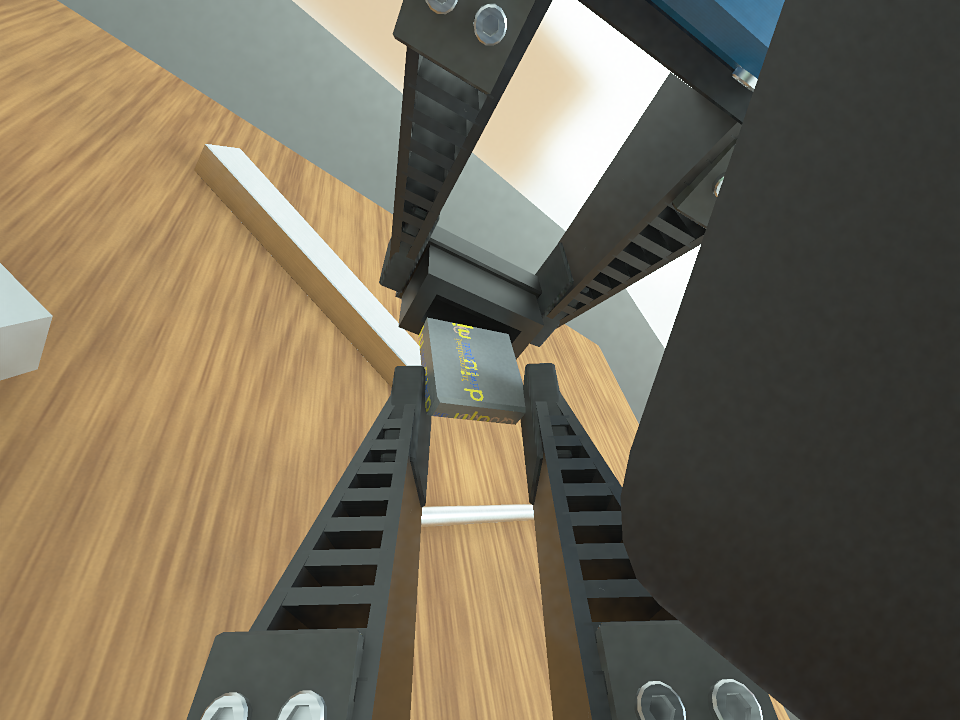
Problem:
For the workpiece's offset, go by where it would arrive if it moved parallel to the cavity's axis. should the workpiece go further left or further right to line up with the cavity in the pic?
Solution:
further right
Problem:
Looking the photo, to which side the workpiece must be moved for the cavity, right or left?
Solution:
Right
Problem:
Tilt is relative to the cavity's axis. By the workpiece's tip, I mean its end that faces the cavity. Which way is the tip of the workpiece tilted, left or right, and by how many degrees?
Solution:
Left, 6 degrees
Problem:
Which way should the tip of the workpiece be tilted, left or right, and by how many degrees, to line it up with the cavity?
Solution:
Right, 6 degrees
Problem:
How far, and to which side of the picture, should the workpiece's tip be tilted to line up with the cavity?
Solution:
6° to the right
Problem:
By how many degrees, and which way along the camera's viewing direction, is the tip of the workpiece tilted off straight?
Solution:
8° toward the camera
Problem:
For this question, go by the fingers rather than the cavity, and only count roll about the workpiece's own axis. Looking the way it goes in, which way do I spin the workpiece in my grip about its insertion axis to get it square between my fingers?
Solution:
Counterclockwise
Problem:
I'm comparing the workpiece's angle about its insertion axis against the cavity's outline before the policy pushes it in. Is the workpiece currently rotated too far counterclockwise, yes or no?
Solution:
Yes.
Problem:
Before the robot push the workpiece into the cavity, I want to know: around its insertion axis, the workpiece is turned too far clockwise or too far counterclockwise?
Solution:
Too far counterclockwise
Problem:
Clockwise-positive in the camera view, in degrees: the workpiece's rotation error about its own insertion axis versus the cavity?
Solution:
-7°
